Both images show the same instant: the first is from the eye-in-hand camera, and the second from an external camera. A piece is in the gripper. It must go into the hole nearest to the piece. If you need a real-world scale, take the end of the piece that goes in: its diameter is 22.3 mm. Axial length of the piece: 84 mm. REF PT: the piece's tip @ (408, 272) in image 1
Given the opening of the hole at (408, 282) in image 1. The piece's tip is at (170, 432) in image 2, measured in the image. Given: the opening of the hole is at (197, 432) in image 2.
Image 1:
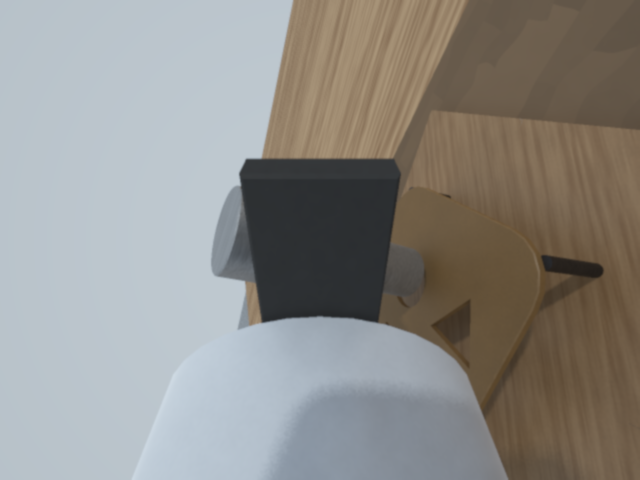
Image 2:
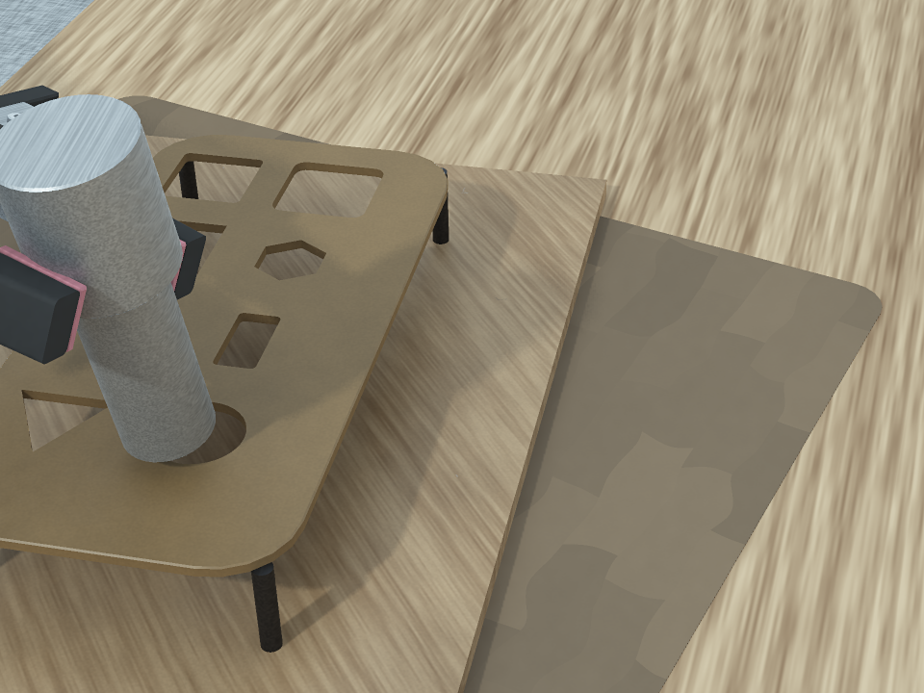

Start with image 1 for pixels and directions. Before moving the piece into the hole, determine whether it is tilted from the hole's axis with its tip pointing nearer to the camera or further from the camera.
Further
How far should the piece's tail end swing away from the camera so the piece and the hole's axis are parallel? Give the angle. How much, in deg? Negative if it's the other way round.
8
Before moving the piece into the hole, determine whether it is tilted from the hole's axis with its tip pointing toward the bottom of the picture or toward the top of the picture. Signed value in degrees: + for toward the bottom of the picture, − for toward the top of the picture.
5
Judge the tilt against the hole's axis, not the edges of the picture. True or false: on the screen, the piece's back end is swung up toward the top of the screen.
True
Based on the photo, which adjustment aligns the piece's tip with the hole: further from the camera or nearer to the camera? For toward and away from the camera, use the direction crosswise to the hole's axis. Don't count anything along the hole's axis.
Further
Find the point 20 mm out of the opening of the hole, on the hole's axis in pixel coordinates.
(371, 279)
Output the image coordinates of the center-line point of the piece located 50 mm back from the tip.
(312, 250)
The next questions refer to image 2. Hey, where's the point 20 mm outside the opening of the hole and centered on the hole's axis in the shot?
(187, 364)
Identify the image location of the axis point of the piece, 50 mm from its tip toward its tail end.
(110, 270)
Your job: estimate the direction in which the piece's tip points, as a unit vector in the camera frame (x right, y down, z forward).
[0.14, 0.72, 0.68]
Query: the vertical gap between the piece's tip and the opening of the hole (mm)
5.0 mm
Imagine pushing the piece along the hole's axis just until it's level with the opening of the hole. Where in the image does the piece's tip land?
(173, 448)
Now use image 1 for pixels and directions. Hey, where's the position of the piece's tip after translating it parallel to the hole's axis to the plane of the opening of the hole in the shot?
(417, 273)
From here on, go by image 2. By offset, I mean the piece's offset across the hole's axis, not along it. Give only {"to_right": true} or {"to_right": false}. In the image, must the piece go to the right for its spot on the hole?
{"to_right": true}
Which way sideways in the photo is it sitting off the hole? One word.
left
